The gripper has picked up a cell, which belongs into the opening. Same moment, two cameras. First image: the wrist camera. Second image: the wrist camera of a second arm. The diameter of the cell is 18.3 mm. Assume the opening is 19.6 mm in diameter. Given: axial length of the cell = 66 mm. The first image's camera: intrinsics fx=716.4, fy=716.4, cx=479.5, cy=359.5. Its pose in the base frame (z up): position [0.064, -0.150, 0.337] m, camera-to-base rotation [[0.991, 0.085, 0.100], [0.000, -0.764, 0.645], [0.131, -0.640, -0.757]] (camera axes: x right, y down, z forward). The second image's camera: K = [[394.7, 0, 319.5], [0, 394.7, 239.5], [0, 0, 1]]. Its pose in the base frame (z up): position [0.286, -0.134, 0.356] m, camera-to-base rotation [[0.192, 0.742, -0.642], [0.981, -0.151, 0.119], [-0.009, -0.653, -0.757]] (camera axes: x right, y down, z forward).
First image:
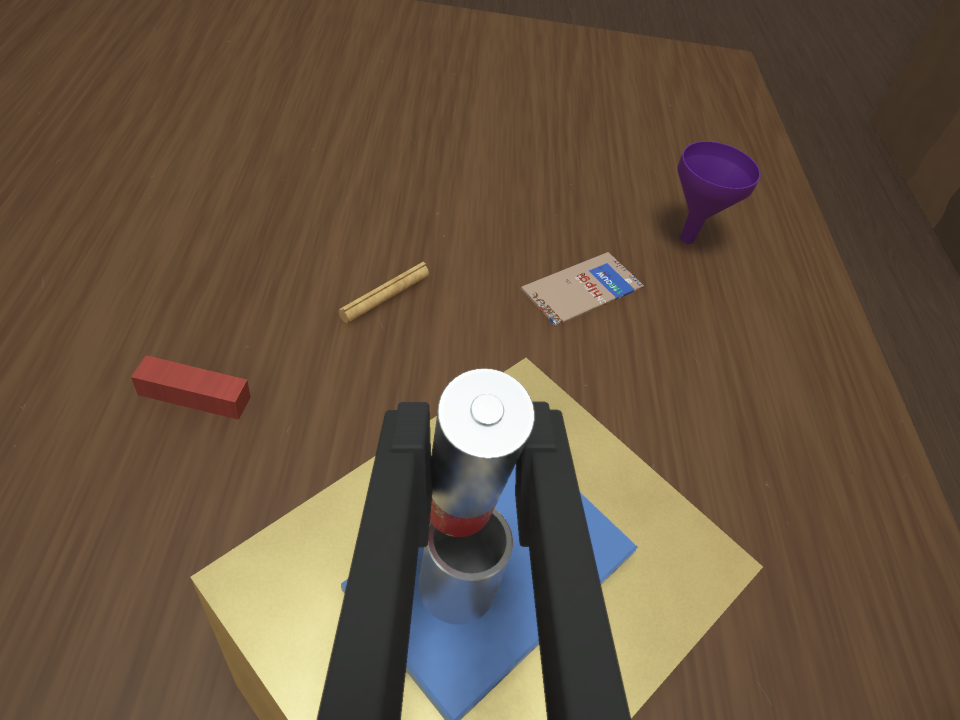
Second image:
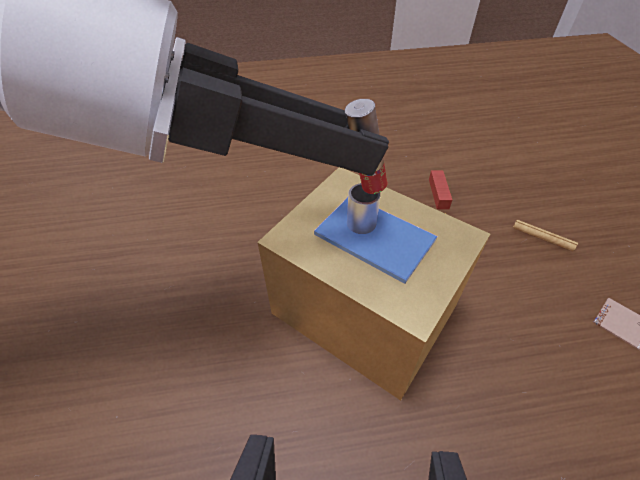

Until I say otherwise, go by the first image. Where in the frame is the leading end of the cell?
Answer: [458, 503]
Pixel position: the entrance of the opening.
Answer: [470, 538]
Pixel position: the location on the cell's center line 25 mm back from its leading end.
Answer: [467, 475]
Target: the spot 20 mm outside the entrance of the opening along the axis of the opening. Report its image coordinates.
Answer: [480, 501]
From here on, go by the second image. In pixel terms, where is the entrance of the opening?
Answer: [364, 193]
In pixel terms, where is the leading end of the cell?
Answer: [374, 185]
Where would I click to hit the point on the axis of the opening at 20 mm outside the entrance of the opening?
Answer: [366, 171]
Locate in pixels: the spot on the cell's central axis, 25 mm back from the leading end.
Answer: [369, 158]
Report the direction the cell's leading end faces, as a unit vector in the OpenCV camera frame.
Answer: [0.24, 0.61, 0.75]
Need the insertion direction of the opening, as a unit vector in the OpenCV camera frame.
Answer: [0.01, 0.65, 0.76]
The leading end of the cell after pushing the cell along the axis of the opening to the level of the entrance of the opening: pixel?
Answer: [374, 188]
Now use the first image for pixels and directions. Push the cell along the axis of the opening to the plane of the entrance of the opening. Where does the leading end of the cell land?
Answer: [457, 508]
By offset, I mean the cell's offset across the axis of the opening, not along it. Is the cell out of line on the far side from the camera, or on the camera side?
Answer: On the far side from the camera, 7.4 mm.
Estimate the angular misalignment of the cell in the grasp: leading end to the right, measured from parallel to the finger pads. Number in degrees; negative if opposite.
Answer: -6
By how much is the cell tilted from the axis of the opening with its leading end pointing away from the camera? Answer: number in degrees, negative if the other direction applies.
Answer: 14
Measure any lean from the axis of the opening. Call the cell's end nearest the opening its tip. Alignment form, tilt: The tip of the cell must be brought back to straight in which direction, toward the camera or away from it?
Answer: The tip must be brought back 14° toward the camera.
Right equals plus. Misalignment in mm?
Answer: -5.1 mm
